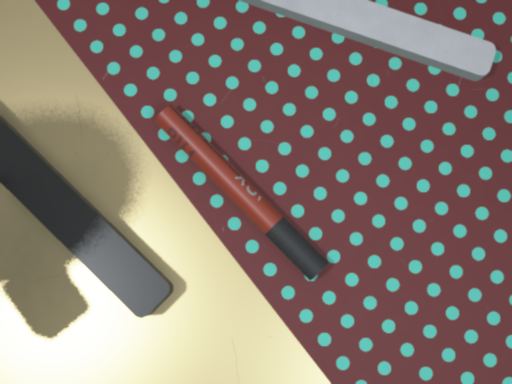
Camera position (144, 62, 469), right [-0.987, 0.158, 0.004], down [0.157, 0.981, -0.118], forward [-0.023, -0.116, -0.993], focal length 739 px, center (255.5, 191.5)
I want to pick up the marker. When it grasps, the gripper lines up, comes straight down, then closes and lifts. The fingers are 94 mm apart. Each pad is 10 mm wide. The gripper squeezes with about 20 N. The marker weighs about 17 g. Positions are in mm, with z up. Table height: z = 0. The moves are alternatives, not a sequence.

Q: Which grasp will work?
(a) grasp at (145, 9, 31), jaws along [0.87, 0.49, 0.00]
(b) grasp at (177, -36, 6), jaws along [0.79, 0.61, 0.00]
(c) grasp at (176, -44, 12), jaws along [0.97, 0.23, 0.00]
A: (b)

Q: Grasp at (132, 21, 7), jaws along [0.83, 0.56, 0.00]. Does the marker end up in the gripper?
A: Yes

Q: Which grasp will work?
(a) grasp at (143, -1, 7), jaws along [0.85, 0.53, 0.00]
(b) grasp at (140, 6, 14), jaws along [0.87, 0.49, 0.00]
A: (a)

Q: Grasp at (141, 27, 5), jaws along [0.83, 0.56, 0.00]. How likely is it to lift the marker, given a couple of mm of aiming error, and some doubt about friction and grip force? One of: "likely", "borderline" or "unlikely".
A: likely

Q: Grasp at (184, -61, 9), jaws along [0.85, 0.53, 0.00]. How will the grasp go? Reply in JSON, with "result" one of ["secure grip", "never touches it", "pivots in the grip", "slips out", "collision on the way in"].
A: {"result": "never touches it"}

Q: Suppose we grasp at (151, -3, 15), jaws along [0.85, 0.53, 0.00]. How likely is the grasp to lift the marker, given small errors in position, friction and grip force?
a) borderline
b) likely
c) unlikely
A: c

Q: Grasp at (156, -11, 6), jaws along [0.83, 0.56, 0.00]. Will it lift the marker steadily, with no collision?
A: Yes.

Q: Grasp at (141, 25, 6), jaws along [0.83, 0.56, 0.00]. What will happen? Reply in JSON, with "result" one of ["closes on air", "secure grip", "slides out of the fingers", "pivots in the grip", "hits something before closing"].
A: {"result": "secure grip"}
